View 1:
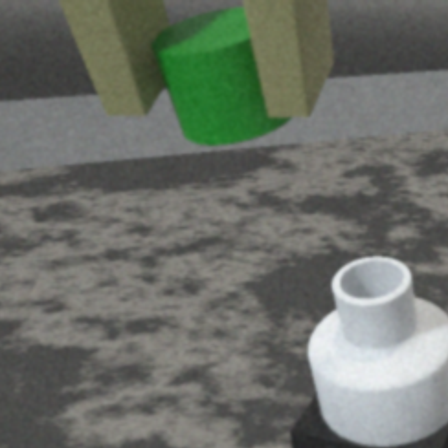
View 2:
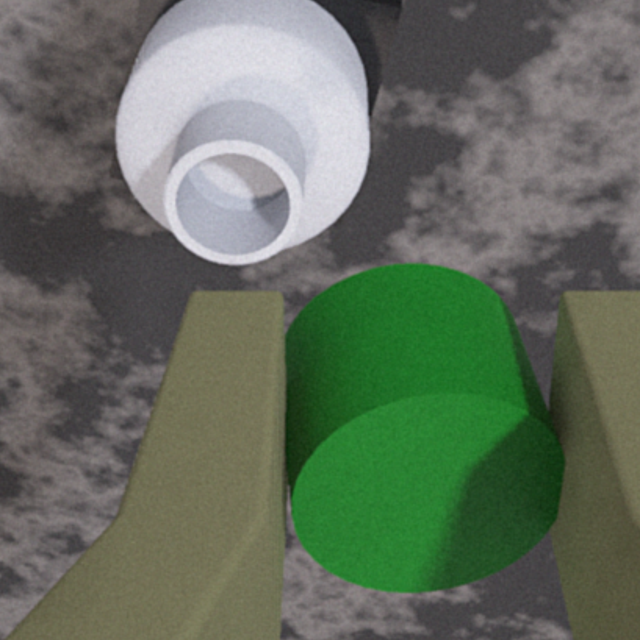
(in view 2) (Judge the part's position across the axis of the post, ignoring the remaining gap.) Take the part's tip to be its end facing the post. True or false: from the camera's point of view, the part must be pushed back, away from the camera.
True
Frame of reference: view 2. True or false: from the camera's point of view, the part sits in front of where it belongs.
True
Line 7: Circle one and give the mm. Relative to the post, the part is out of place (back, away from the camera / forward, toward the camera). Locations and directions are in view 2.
Forward, toward the camera, 6.7 mm
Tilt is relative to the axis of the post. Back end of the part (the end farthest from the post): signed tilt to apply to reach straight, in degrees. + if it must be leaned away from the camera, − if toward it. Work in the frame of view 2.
-5°
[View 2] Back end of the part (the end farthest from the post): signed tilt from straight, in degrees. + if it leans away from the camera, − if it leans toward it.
5°
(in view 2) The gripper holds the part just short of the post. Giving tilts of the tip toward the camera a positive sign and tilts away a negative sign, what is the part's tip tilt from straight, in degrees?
+5°
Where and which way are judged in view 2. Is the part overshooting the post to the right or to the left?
right
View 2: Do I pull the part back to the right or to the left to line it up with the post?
left
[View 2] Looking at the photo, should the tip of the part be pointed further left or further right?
It should be pointed further right.
